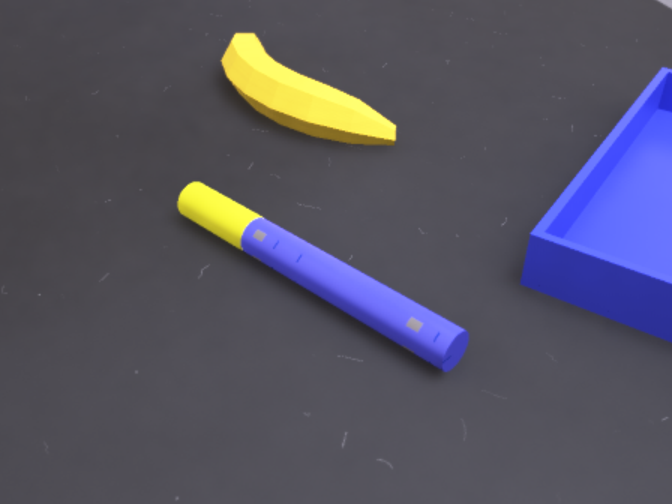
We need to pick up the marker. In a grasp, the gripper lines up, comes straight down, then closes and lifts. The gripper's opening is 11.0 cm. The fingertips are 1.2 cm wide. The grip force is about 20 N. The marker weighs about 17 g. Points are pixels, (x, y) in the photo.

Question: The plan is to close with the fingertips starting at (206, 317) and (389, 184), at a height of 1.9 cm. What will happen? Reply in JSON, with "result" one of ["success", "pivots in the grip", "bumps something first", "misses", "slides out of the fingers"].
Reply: {"result": "misses"}
